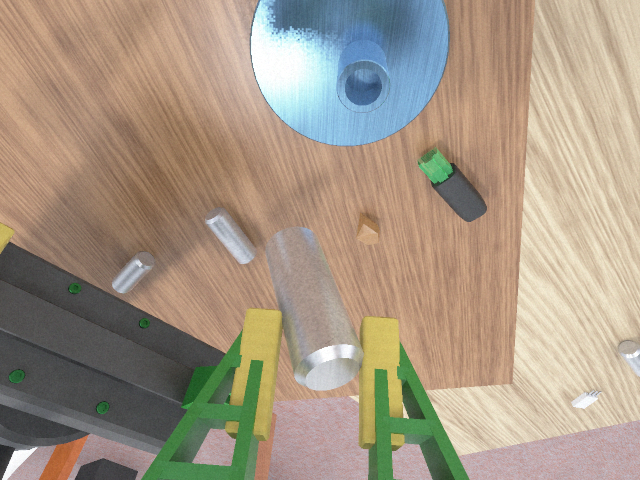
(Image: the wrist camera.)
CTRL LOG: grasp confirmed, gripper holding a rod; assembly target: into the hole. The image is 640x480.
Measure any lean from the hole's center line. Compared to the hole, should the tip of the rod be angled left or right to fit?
Right.
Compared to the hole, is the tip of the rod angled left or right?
Left.
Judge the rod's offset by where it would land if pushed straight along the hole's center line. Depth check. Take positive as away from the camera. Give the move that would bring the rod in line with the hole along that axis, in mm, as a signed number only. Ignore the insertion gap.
-12.2
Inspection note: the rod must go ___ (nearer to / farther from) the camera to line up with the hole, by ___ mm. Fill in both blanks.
Nearer to, 12.2 mm
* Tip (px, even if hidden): [291, 244]
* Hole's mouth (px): [363, 87]
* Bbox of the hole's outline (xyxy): [344, 68, 381, 105]
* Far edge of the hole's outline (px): [361, 105]
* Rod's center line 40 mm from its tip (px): [331, 371]
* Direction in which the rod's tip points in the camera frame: [-0.25, -0.63, 0.73]
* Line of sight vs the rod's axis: 42.4°
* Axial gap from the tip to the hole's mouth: 83.2 mm
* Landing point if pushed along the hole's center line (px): [313, 113]
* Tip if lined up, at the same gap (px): [369, 214]
